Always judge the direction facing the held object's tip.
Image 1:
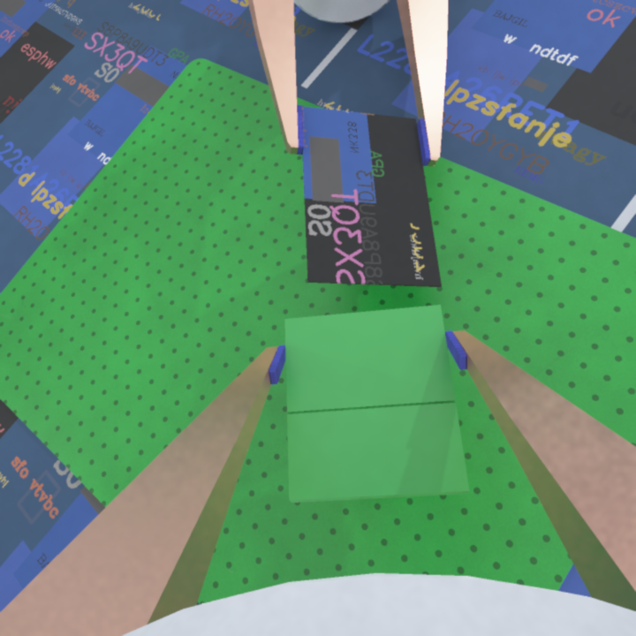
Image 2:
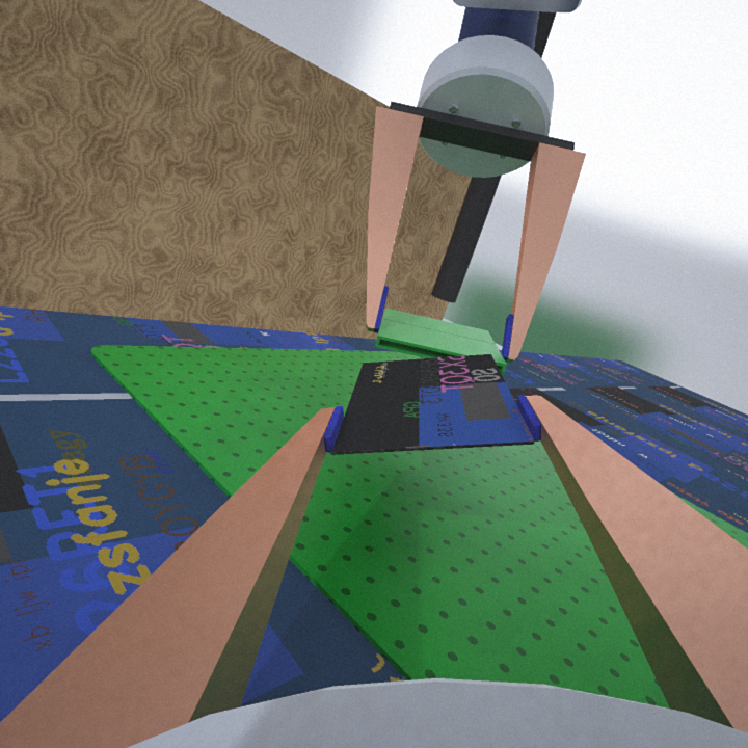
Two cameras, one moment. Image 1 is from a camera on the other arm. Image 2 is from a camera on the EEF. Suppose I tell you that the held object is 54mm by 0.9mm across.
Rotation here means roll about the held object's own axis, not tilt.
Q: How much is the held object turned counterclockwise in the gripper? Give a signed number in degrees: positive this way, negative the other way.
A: 0

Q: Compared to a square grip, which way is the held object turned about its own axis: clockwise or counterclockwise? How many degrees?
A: 0°
